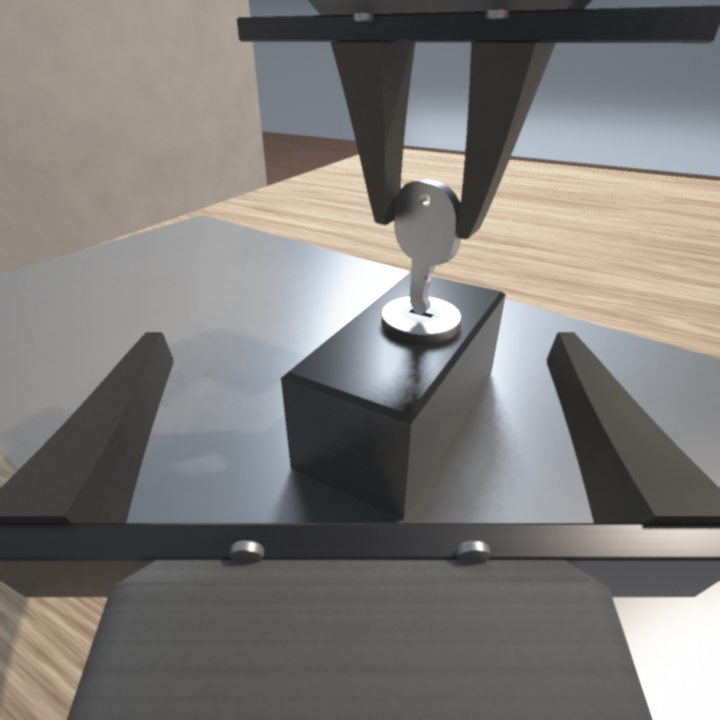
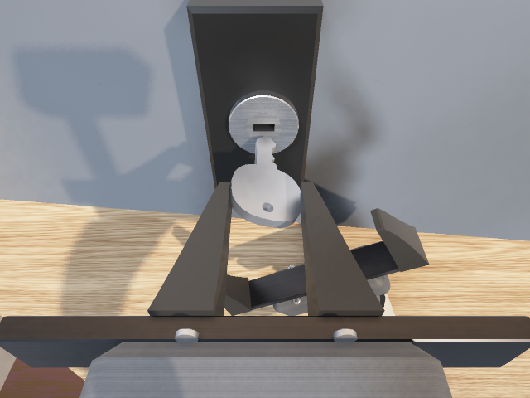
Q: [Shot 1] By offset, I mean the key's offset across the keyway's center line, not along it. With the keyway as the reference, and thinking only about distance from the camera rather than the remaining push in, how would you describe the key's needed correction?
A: Further from the camera

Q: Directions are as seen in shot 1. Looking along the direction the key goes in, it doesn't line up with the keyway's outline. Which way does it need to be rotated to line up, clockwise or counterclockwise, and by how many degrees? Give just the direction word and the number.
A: counterclockwise 19

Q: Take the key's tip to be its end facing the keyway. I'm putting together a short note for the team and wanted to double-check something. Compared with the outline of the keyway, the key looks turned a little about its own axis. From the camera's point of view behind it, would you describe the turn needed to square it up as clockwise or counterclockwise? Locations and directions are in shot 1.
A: Counterclockwise

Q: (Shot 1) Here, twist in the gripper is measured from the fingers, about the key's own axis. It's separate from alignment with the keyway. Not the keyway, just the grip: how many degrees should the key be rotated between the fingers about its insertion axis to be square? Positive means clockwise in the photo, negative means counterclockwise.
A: -19°

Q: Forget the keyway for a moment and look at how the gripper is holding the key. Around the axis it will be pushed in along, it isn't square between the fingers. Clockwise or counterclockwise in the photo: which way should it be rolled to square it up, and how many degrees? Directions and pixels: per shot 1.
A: counterclockwise, 19 degrees
